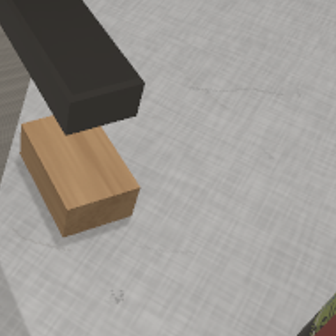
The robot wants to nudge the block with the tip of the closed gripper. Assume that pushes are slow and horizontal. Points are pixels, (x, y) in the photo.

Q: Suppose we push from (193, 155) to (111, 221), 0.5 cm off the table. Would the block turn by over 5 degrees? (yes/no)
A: yes
